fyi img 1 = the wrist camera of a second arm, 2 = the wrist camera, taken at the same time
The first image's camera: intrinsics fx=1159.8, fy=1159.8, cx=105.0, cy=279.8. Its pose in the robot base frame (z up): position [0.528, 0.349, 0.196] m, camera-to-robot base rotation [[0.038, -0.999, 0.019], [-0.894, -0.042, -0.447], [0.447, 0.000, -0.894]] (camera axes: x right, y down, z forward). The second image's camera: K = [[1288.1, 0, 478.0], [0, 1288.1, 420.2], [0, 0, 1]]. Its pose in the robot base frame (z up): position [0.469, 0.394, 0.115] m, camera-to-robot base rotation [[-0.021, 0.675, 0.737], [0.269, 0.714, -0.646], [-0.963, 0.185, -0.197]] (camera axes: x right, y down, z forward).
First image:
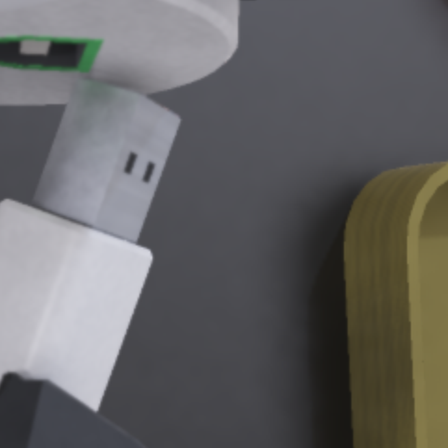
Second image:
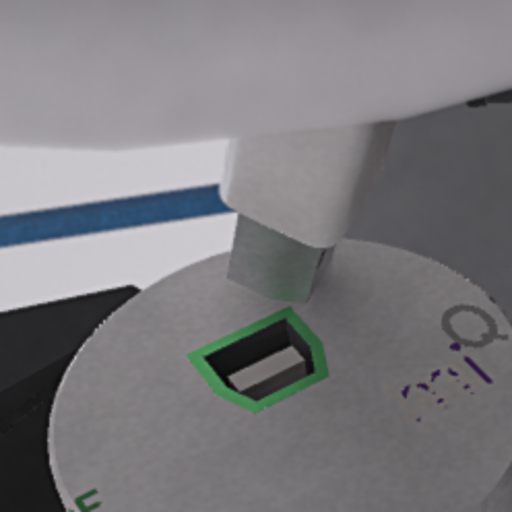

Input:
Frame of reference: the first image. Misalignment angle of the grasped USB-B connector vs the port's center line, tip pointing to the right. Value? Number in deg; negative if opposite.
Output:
19
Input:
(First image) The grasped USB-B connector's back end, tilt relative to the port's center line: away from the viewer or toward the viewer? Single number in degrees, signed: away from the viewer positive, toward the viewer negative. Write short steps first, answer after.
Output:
If it were straight, the grasped USB-B connector would be seen about 77° from end-on
It's seen about 83° from end-on
Its back end leans 83 - 77 = 6° away from the viewer, so its tip points toward the viewer
Answer: 6
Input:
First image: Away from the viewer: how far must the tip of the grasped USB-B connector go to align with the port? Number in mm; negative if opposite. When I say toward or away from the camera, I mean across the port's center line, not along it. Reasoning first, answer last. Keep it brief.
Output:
The first image: tip at [127, 94], port at [35, 53]
The second image: tip at [282, 266], port at [264, 361]
Let g be the gap along the axis, d the offset away from the first image's camera, and s the offset to the right in the first image
s ≈ 7.7 mm
In the first image it looks 3.2 mm out along the axis: 0.97 g + 0.25 d - 0.01 s = 3.2
In the second image it looks 3.3 mm across the axis (right is positive): 0.9 d - 0.44 s = 3.3
Solving: g = 1.5 mm, d = 7.4 mm
Answer: -7.4
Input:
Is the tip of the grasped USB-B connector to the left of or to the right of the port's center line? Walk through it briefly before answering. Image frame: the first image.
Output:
Tip at [127, 94], port at [35, 53]
Gap along the axis ≈ 1.5 mm
Pushed straight in, it lands at [127, 77]
Its miss has a component of 92.2 px to the right
Scale that way ≈ 12.0 px/mm
Offset = 92.2 / 12.0 = 7.7 mm
Answer: right
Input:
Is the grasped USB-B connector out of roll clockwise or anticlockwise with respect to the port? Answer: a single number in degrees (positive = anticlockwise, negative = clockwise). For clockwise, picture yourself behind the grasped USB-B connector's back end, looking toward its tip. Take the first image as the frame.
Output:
36
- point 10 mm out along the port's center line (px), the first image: [33, 177]
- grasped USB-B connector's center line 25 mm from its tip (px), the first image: [29, 364]
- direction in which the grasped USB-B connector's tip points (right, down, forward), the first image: [0.34, -0.94, -0.04]
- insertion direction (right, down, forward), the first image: [0.02, -1.00, 0.06]
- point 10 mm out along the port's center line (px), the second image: [246, 275]
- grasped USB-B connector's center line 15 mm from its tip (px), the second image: [307, 157]
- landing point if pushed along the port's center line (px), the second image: [284, 278]
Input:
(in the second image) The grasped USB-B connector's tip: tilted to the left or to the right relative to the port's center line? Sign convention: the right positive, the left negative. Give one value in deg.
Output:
-14
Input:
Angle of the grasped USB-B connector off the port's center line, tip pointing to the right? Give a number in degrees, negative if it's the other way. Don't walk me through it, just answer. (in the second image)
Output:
-14
